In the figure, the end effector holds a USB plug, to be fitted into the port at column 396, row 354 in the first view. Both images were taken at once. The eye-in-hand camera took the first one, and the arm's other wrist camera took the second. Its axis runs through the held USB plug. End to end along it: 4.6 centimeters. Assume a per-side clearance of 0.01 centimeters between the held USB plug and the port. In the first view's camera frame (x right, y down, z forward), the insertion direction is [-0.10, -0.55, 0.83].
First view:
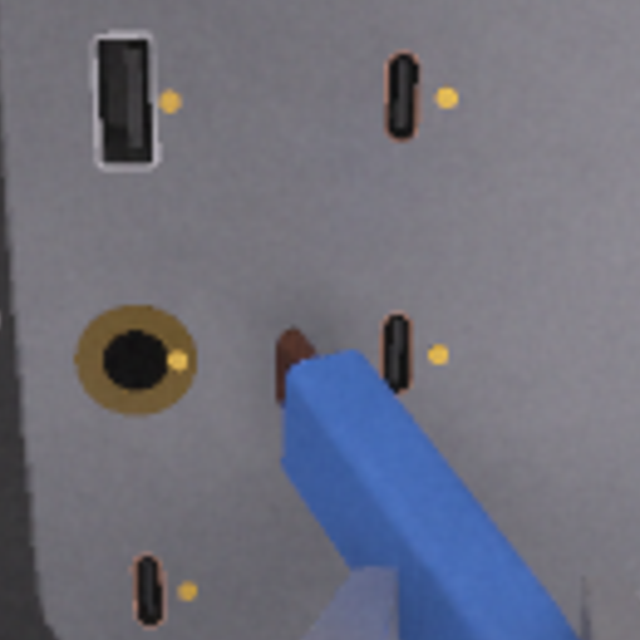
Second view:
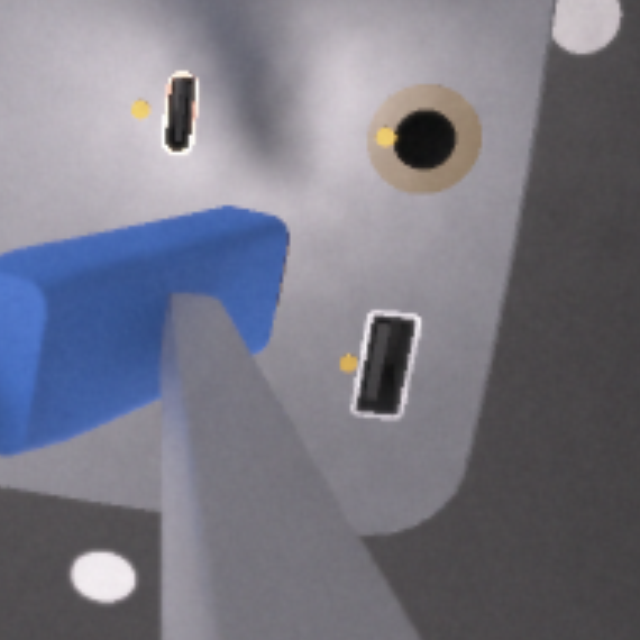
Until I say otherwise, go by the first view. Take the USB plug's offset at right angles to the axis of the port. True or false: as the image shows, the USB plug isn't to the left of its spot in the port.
False

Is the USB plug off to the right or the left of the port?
It's off to the left.

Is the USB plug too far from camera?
No

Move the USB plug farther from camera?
Yes

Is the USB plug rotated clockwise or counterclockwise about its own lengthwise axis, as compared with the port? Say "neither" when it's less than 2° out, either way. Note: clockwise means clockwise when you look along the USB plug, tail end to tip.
neither

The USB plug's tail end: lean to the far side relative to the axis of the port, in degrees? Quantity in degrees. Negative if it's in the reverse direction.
15

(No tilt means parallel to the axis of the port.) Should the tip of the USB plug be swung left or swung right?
It should be swung right.

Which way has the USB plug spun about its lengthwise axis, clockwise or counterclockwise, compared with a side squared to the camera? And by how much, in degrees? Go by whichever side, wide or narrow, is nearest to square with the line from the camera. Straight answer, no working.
30° clockwise

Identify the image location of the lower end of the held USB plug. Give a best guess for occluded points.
(287, 364)

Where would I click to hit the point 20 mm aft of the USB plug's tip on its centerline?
(387, 502)

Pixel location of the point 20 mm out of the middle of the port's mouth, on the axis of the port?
(414, 446)

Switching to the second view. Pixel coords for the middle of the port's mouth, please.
(180, 113)

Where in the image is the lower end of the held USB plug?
(272, 267)

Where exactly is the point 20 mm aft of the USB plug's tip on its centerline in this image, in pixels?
(177, 301)

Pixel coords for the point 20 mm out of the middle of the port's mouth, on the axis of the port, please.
(158, 177)

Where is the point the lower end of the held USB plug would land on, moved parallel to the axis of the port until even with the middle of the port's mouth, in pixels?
(278, 196)

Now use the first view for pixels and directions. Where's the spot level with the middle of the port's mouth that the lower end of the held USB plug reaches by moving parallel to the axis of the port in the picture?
(281, 282)

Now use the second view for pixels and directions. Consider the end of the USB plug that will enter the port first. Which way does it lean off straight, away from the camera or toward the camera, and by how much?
Away from the camera, 11°

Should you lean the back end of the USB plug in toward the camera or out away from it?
away

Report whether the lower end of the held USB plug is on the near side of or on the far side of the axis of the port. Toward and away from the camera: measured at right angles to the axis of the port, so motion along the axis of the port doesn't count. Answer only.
Far side

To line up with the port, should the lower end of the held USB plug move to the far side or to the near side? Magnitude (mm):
7.2 mm to the near side
